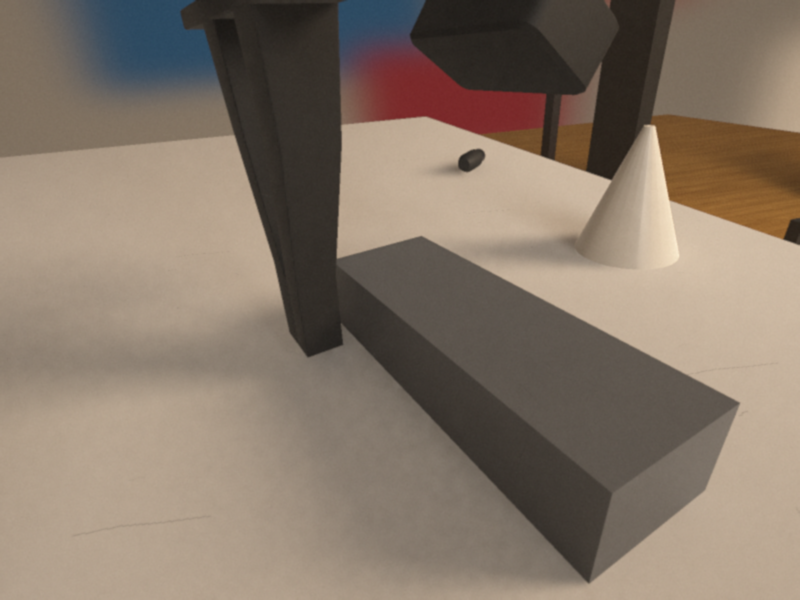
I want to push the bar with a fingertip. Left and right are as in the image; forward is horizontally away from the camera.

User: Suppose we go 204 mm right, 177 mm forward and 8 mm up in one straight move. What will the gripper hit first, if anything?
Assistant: The bar
